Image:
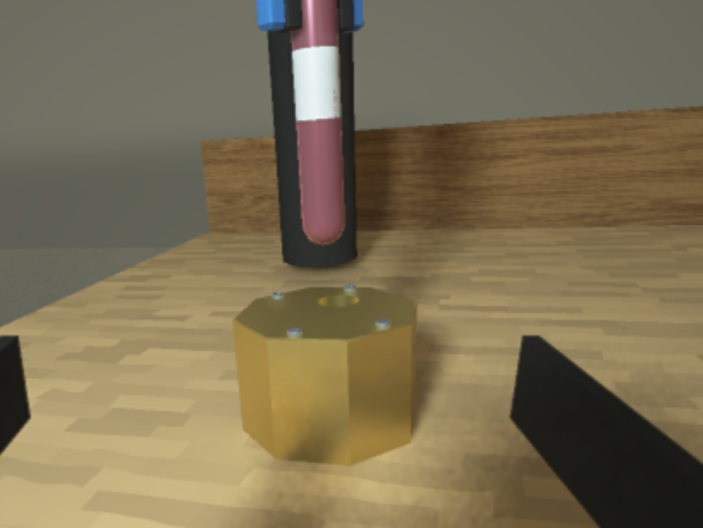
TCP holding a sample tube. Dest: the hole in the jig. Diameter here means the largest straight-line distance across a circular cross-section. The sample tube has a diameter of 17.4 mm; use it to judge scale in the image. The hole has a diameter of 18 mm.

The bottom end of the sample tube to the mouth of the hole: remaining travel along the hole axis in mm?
25.9 mm
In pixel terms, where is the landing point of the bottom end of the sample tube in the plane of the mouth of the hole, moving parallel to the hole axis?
[326, 303]
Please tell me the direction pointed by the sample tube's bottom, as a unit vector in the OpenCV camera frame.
[0.08, 0.94, 0.33]
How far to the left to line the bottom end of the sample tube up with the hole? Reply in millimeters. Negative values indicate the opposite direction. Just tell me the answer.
-4.9
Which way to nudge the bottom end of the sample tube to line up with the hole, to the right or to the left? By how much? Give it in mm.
right, 4.9 mm
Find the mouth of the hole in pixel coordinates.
[338, 300]
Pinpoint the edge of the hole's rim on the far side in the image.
[337, 295]
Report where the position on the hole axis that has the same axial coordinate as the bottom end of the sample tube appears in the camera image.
[336, 241]
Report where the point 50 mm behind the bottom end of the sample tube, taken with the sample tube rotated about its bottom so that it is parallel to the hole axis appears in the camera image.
[319, 115]
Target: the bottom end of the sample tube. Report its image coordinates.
[324, 243]
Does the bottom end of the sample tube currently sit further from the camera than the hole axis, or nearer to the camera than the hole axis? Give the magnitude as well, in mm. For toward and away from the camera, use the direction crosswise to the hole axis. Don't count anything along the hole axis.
Hard to tell from this view: somewhere between 8.0 mm nearer and 4.0 mm further. I'd look again from closer, or from another side.
